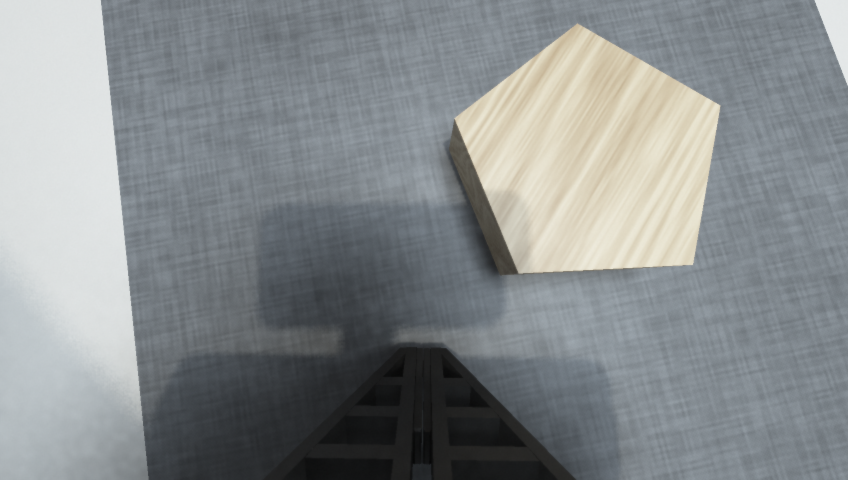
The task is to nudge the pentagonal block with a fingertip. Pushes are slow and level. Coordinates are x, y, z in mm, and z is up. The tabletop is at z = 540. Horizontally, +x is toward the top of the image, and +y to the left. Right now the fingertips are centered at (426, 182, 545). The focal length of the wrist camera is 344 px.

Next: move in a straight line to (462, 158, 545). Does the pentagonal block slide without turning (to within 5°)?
Yes
